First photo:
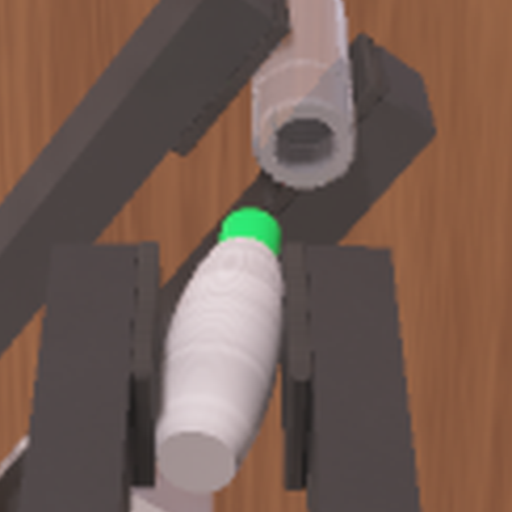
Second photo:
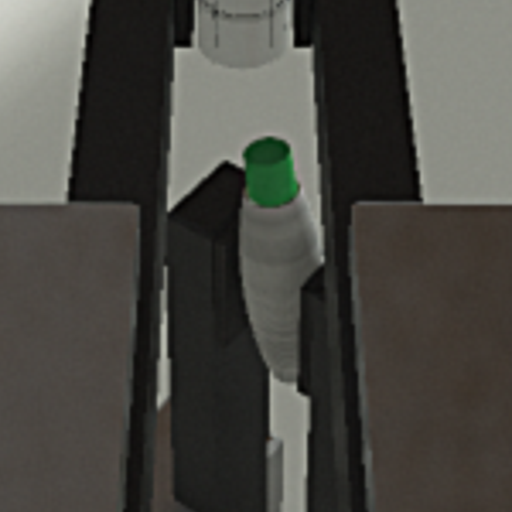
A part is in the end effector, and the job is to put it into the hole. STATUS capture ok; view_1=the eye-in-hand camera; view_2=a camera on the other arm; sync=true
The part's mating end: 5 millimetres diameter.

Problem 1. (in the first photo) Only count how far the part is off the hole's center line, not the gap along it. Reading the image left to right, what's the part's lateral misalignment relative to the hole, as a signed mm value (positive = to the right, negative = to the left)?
-4.8 mm
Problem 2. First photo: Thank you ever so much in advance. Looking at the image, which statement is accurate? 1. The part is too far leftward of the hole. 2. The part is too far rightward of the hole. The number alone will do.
1
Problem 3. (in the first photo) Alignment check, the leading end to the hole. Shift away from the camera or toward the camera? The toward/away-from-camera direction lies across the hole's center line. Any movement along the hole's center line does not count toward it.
toward
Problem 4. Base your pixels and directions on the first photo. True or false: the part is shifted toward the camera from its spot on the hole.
False
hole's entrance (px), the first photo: (305, 146)
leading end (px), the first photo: (251, 233)
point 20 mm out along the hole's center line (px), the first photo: (312, 279)
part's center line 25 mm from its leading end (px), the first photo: (205, 421)
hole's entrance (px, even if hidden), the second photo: (242, 43)
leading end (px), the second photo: (266, 151)
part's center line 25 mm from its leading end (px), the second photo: (291, 334)
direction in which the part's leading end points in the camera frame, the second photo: [-0.12, -0.87, -0.48]
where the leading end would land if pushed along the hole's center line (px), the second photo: (268, 71)
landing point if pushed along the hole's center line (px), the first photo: (251, 166)
